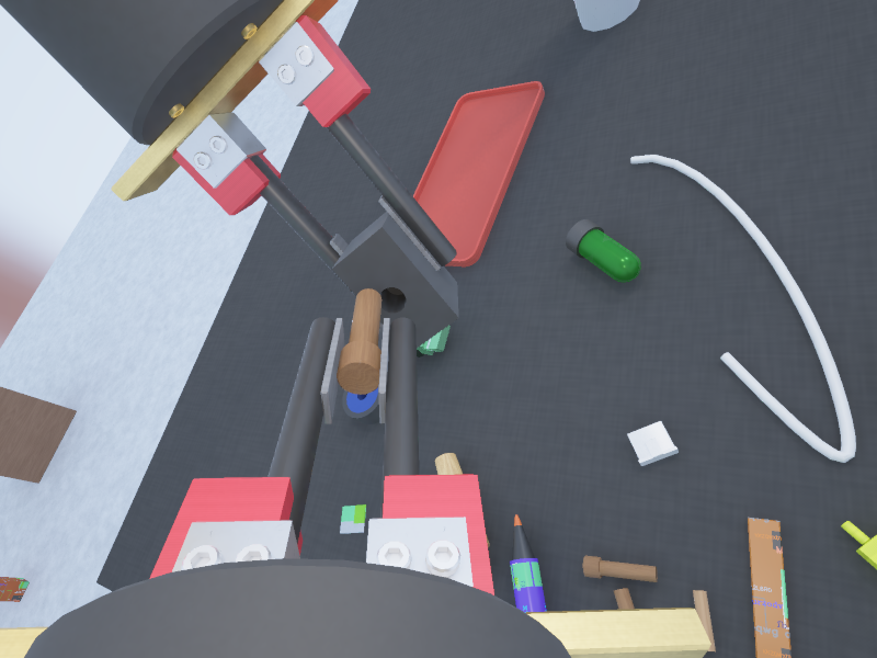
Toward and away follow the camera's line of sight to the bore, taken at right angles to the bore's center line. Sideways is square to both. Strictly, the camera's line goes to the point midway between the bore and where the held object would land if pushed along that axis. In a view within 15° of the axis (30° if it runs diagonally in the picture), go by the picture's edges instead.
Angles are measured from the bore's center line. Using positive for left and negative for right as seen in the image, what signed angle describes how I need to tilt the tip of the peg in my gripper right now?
-7°
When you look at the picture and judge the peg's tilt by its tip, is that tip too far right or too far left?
The tip is too far left.
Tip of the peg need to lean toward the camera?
No
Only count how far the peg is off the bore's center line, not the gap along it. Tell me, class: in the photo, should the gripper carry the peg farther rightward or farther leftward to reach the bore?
It should carry it farther rightward.
